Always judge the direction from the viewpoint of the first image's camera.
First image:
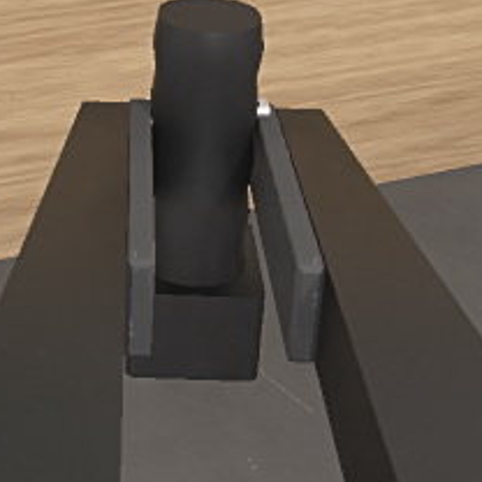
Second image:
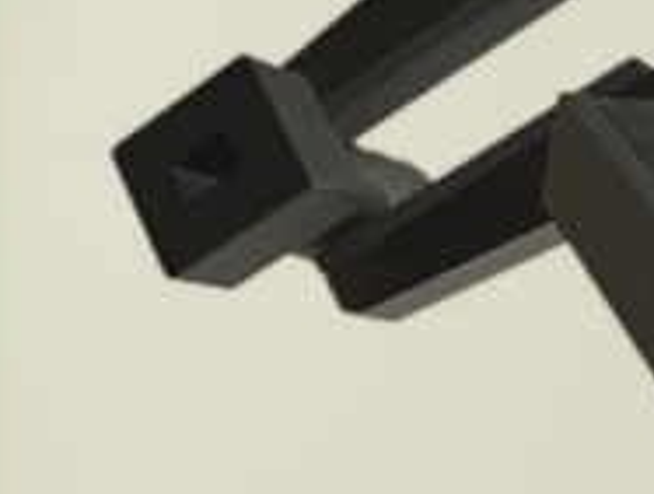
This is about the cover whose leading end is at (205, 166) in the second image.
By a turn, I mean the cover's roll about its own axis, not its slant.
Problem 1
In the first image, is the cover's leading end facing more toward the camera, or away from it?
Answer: away

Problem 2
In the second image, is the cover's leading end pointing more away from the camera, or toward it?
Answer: toward
